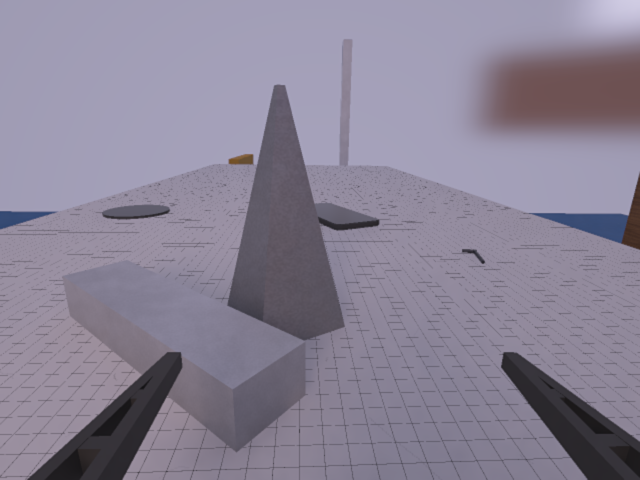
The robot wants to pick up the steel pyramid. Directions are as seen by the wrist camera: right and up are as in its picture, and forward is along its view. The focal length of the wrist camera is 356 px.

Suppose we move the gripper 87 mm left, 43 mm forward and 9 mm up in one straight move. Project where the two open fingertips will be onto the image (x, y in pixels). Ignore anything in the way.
(15, 304) and (248, 305)

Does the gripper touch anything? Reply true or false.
false
